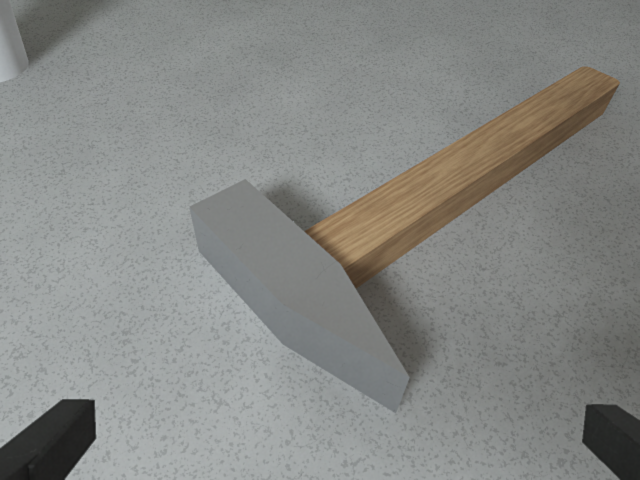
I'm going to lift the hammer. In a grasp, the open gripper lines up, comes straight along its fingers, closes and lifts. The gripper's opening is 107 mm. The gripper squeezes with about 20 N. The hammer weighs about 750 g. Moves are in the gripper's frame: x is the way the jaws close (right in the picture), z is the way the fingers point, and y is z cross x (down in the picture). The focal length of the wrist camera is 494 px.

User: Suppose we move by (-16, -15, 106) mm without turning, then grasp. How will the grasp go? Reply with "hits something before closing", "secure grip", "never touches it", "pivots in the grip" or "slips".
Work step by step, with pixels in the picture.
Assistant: Open fingertips: (161, 258) and (413, 264)
Their height above the table: 22 mm
Way in: clear.
The fingers overlap it by 18 mm from their tips.
They meet a corner or a slope.
That's too steep for friction to hold.
Answer: slips

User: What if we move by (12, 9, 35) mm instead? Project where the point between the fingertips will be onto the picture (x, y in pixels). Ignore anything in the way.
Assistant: (375, 391)

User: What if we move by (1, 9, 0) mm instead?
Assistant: (347, 459)
